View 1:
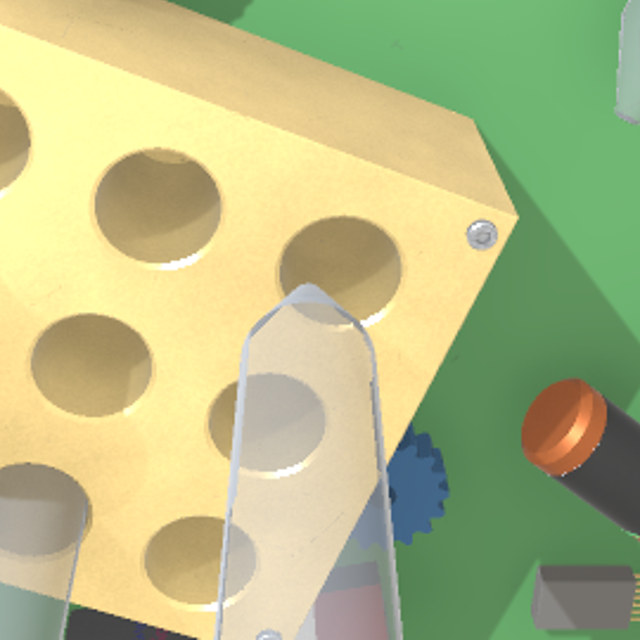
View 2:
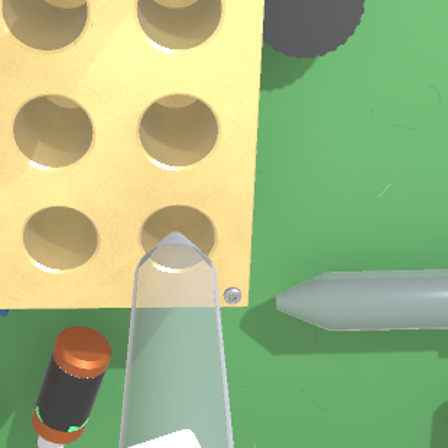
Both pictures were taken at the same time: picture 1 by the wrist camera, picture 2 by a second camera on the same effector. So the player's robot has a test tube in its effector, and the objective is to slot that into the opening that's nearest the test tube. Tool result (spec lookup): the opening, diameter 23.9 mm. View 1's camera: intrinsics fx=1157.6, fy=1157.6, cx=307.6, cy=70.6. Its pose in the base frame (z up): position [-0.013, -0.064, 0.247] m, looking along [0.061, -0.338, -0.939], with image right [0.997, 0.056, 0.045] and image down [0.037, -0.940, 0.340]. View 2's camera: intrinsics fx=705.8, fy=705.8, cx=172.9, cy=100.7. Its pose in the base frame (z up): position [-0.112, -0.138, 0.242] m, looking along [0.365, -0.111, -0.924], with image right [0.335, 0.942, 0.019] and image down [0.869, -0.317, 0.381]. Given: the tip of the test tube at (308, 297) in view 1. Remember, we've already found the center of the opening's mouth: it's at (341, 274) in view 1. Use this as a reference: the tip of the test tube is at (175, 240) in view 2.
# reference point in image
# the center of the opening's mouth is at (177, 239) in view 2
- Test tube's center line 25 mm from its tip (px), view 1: (308, 377)
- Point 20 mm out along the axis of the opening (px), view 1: (349, 331)
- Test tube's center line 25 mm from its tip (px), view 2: (175, 289)
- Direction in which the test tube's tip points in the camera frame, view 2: [0.00, -0.34, 0.94]
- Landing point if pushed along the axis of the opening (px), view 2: (174, 220)
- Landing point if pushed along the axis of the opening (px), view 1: (305, 267)
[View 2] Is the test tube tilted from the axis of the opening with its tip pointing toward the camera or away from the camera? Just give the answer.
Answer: Away
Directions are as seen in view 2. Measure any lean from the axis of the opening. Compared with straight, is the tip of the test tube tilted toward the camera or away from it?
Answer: The tip is tilted 2° away from the camera.
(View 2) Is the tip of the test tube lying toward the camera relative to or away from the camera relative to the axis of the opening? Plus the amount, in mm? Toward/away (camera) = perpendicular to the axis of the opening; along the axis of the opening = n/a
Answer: Toward, 7 mm
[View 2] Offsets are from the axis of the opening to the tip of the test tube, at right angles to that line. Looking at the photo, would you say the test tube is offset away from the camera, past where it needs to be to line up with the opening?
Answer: No
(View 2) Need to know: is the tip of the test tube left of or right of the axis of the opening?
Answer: Left
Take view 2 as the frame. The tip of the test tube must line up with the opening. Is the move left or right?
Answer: Right
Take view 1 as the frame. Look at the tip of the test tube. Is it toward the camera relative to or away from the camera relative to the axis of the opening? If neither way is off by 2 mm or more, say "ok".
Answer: Toward
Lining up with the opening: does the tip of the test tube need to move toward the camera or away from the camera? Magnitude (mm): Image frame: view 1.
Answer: Away, 2 mm
